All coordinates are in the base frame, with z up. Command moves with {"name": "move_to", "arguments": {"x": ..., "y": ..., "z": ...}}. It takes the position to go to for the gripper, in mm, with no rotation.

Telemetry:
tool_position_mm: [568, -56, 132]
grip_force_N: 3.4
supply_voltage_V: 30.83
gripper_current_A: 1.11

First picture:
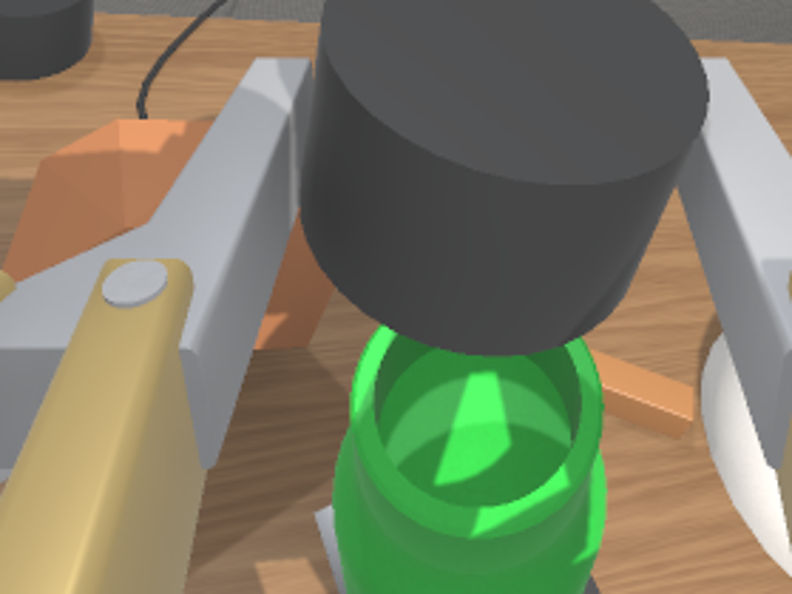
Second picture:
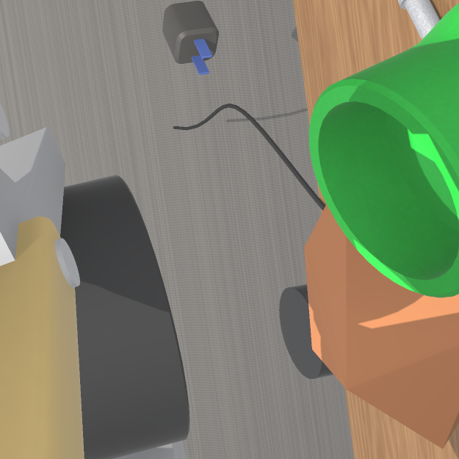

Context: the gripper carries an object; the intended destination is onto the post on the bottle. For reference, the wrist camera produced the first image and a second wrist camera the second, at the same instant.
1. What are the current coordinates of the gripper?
[568, -56, 132]
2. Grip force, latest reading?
3.4 N
